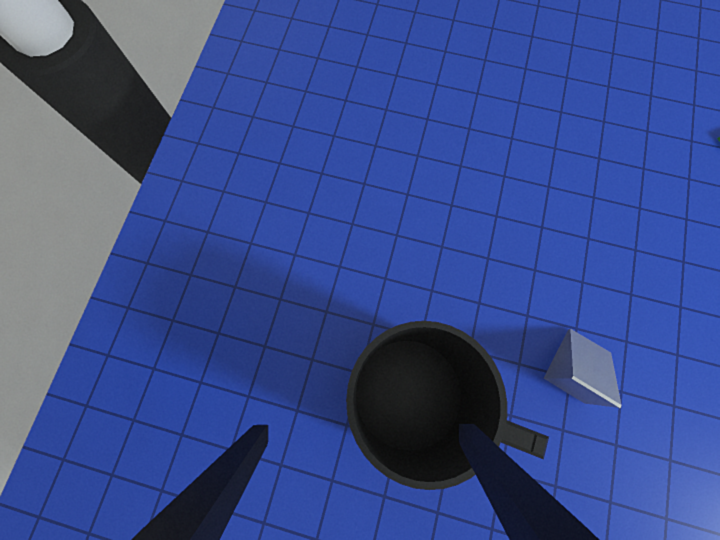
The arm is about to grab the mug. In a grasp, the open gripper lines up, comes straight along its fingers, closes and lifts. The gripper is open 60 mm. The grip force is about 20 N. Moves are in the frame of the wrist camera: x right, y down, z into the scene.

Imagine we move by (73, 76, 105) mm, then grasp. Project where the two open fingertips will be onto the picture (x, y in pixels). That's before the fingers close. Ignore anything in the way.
(436, 489) and (540, 489)

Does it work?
No.
